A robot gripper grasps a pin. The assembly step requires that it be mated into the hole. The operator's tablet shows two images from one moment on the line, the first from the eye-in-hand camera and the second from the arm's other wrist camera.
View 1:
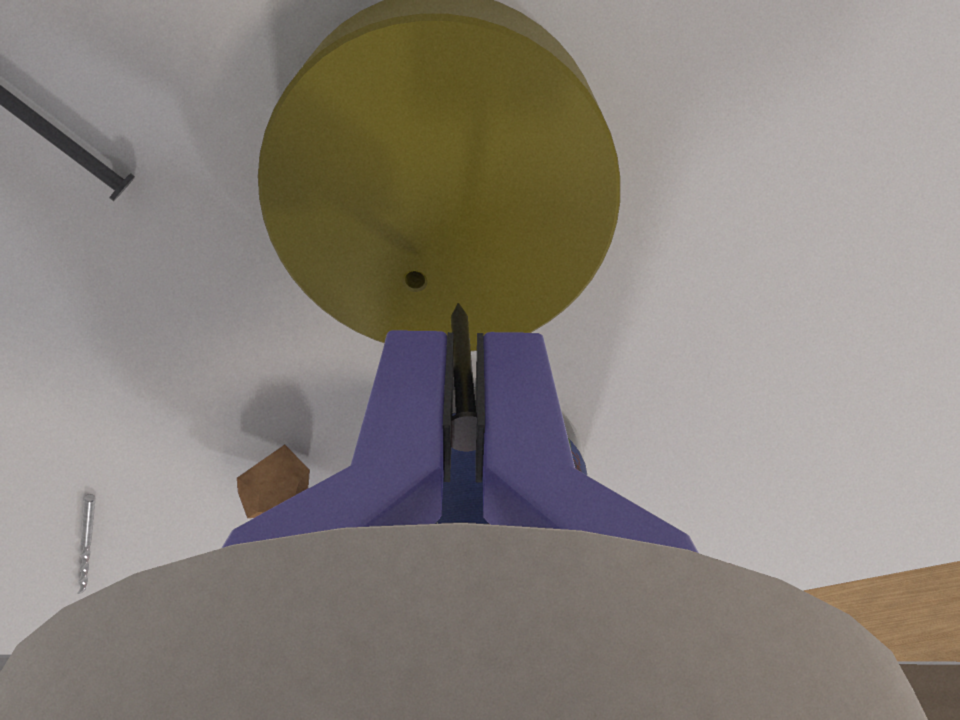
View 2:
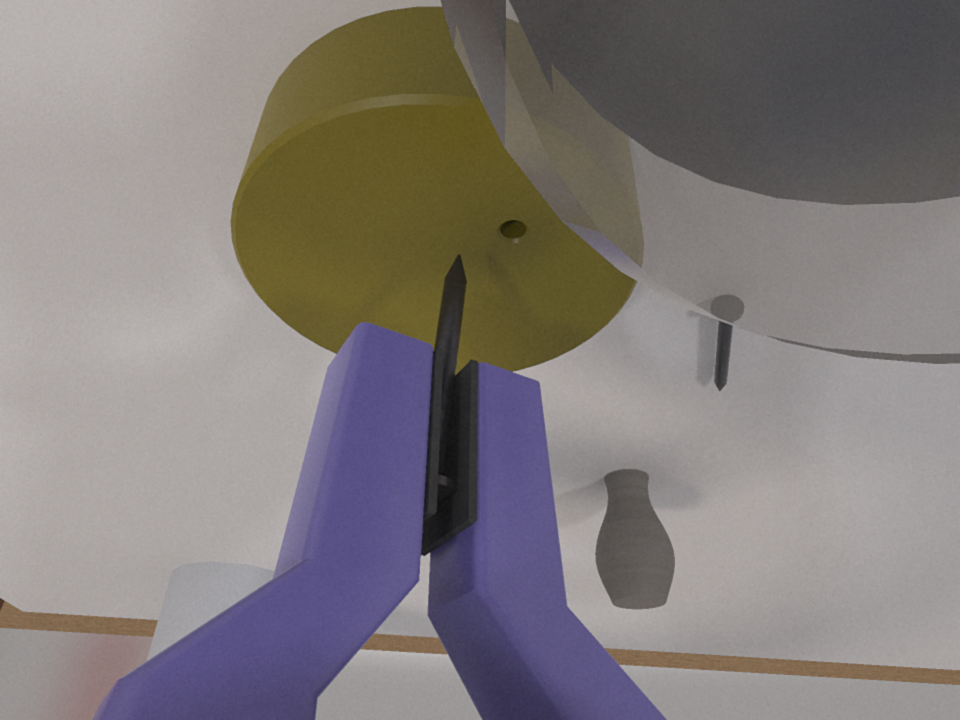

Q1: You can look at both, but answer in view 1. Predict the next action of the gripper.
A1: Swing the pin's tail end 3.0 degrees left, pivoting on its tip. Shift the pin 8.7 mm left and 1.2 mm away from the camera. Then slide it straight in.
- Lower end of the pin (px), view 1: (458, 303)
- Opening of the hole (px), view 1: (414, 281)
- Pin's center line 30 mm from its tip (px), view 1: (465, 407)
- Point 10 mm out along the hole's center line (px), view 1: (411, 308)
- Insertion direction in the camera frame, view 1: [-0.01, -0.60, 0.80]
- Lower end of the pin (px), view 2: (459, 255)
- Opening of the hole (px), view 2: (513, 231)
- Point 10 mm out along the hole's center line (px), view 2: (513, 281)
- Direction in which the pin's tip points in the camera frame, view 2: [0.08, -0.82, 0.57]
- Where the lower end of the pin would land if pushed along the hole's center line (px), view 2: (461, 211)
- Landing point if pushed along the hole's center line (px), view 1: (459, 280)
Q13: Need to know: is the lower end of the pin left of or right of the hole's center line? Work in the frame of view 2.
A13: Left
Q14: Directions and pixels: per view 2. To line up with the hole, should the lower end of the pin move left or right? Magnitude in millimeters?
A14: Right, 7.9 mm
